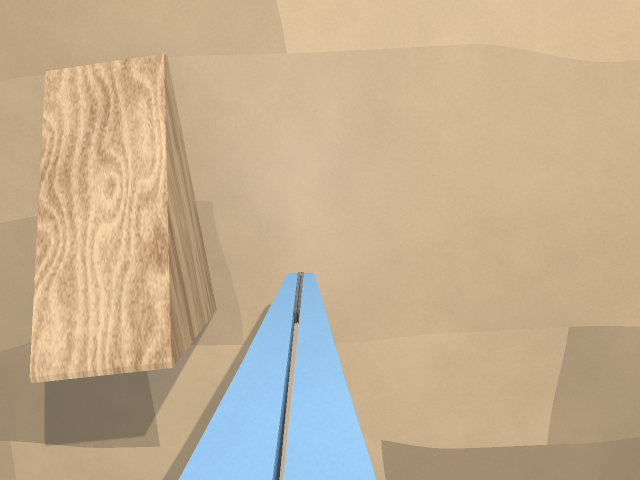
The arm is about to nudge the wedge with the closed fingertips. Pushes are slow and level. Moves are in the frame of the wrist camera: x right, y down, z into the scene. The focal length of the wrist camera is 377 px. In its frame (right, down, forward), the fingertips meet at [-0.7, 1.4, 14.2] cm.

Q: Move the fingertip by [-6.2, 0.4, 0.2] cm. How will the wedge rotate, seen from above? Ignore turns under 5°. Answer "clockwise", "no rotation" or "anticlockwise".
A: clockwise

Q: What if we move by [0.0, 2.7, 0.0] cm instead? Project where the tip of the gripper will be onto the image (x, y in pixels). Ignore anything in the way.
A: [301, 348]

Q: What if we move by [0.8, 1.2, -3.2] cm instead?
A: [323, 330]
